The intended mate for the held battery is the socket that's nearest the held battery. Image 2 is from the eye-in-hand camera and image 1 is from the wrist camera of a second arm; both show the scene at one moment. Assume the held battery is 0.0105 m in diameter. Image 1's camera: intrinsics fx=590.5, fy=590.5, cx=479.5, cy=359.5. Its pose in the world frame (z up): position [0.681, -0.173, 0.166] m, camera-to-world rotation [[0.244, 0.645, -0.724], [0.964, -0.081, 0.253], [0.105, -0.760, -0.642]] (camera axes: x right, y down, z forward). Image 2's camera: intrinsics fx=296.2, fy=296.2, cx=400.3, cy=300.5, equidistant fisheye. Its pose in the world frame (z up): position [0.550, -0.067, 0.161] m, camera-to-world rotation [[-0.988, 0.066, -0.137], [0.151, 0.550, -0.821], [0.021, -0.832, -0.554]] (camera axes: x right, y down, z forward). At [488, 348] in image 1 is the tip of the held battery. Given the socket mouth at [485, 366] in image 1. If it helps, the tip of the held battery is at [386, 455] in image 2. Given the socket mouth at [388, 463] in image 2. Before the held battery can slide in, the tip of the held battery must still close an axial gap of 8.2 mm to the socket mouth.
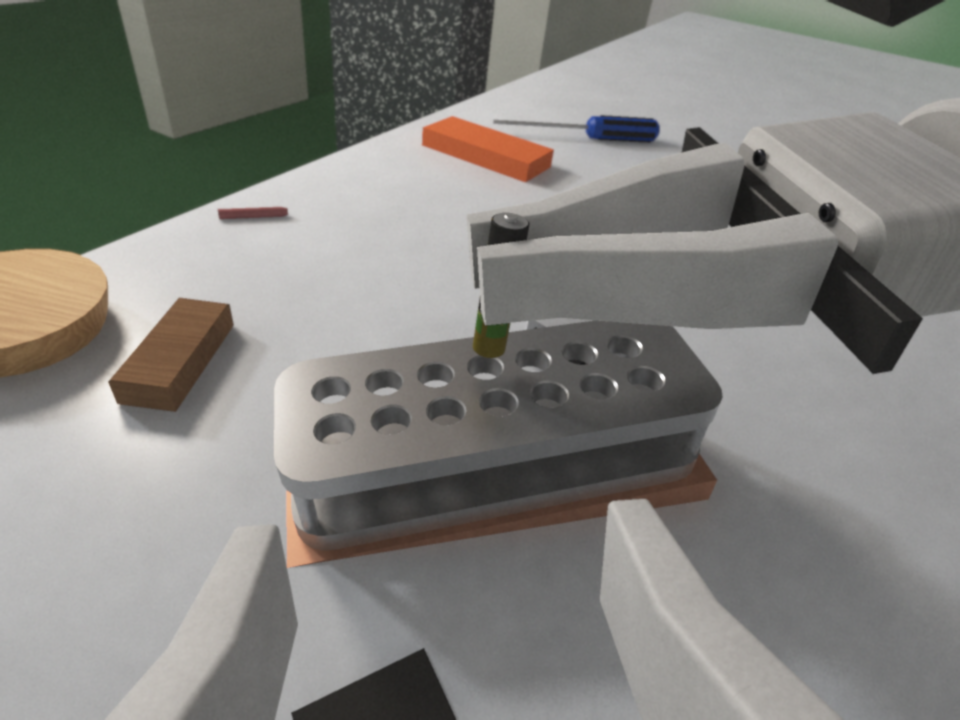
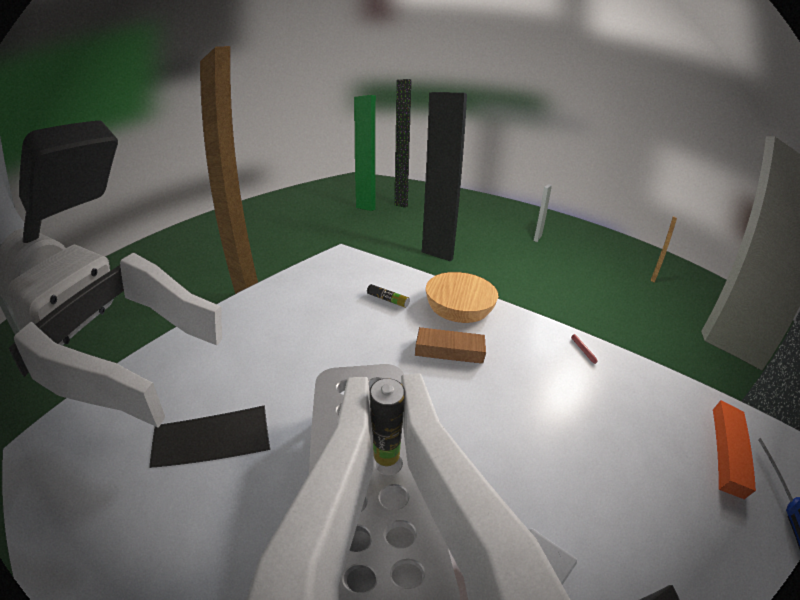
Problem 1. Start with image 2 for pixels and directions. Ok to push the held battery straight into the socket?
Not yet. Tilt the held battery's back end 6 degrees to the far side, pivoting on its leading end. Move the held battery 0.7 mm right and 0.7 mm to the far side. Then guide it straight in.
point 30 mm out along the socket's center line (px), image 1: [488, 290]
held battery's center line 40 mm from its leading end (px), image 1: [508, 233]
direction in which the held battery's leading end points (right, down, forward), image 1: [-0.13, 0.77, 0.62]
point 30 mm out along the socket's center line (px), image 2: [386, 422]
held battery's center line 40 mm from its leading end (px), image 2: [387, 399]
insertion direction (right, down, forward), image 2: [-0.01, 0.87, 0.49]
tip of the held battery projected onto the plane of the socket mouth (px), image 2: [387, 464]
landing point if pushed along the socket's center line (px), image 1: [487, 368]

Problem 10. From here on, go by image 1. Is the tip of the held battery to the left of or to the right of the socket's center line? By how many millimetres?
right, 0.8 mm

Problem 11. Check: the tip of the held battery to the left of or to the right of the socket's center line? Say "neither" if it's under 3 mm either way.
neither

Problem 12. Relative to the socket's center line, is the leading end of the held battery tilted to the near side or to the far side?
near side

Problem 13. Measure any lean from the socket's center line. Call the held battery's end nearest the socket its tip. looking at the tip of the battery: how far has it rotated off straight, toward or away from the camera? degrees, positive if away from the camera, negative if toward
-3°
